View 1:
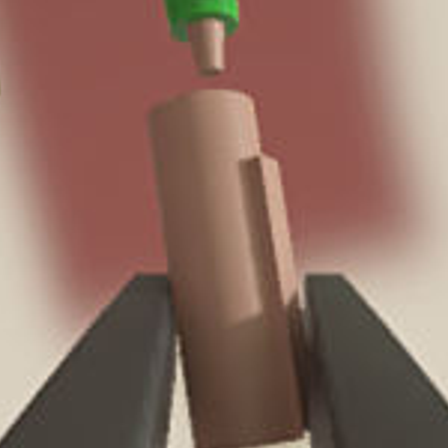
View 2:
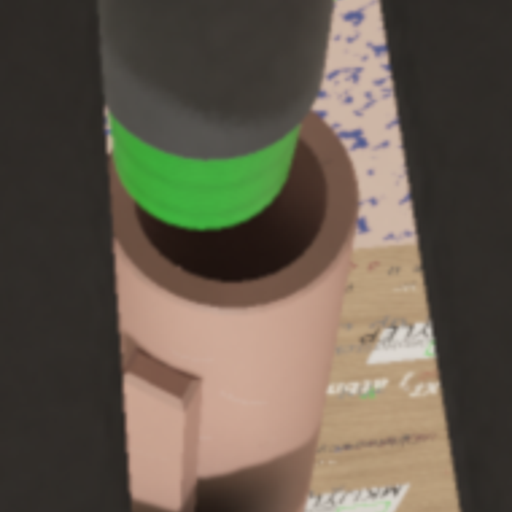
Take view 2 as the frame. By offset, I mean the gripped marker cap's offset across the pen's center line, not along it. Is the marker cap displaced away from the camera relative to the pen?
Yes
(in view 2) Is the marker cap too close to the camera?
No.
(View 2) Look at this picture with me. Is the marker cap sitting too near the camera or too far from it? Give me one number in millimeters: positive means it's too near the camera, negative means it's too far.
-2.8 mm
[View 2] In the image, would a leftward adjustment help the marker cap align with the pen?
Yes
